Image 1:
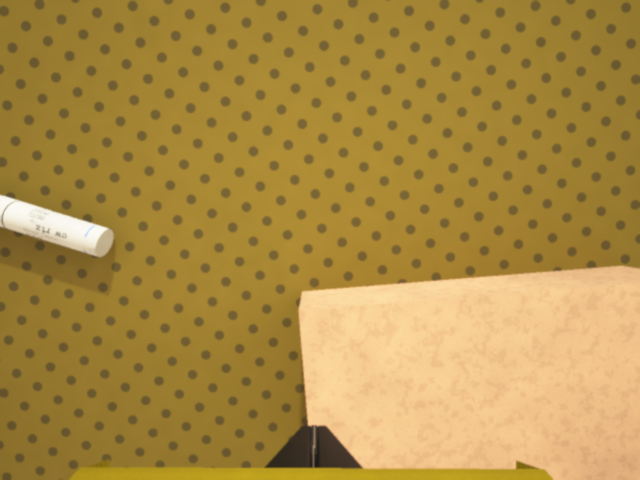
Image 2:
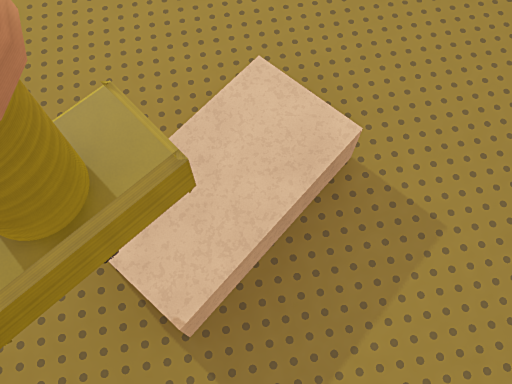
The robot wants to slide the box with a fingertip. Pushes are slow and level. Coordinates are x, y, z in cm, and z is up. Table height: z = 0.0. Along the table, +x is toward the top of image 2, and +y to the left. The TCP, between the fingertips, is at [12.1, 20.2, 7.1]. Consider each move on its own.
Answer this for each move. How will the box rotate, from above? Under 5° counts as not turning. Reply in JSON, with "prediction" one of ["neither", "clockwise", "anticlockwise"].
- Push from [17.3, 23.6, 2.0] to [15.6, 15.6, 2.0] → {"prediction": "anticlockwise"}
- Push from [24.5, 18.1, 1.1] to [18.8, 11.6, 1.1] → {"prediction": "clockwise"}
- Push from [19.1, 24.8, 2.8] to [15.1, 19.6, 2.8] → {"prediction": "anticlockwise"}
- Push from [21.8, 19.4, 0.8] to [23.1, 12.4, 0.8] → {"prediction": "clockwise"}
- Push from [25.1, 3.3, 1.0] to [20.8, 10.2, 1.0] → {"prediction": "neither"}
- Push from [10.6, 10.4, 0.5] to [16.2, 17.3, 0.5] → {"prediction": "clockwise"}
